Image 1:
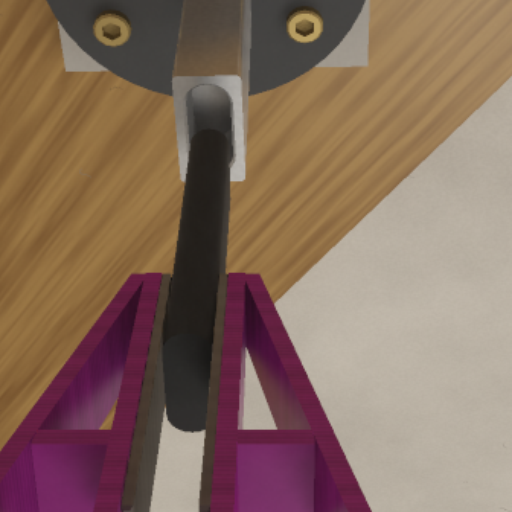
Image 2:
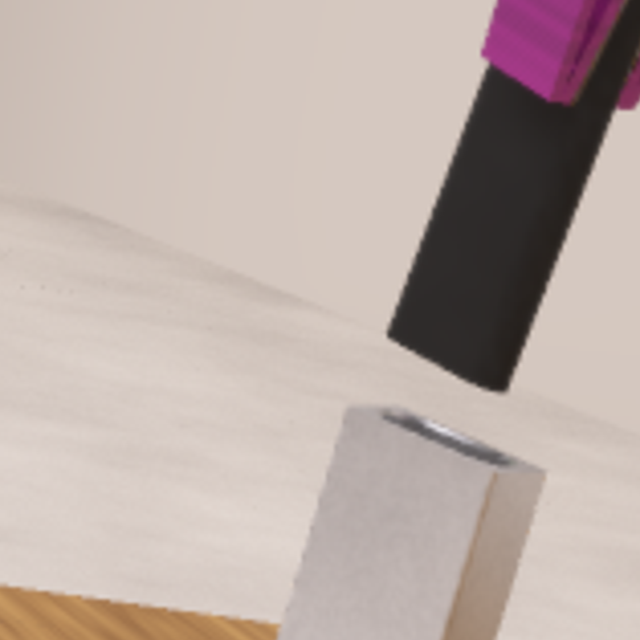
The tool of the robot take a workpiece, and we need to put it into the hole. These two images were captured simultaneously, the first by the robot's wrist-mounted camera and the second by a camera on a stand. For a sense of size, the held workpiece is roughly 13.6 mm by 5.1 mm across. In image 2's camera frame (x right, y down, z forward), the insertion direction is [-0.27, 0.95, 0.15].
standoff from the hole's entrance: 7 mm

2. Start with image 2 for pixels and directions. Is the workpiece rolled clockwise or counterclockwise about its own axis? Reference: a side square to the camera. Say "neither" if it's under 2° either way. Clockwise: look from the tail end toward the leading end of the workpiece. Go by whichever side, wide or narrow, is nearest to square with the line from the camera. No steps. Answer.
clockwise
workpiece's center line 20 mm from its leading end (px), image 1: [201, 265]
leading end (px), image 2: [446, 362]
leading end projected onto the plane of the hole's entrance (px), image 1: [212, 144]
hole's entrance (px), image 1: [209, 130]

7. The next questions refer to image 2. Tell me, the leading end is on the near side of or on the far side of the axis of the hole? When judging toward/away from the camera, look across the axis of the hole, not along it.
far side

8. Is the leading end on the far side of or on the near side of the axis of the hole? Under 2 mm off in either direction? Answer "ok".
ok

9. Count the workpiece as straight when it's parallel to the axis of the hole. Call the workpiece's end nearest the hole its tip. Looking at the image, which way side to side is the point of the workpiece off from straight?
Left

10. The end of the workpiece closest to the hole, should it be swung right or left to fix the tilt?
It should be swung right.

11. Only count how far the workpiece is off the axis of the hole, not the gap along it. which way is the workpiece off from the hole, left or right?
left
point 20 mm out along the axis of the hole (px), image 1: [201, 224]
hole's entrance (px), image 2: [446, 438]
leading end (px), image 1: [210, 172]
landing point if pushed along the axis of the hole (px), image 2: [425, 429]

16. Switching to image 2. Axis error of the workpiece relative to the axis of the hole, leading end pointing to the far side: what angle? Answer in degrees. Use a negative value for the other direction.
2

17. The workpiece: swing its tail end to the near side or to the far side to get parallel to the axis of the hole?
far side
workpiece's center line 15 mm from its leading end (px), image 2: [503, 213]
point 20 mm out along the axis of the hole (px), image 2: [509, 233]
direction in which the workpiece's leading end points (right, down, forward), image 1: [0.00, -0.51, 0.86]

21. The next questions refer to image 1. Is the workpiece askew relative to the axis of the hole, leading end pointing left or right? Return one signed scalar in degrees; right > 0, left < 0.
1
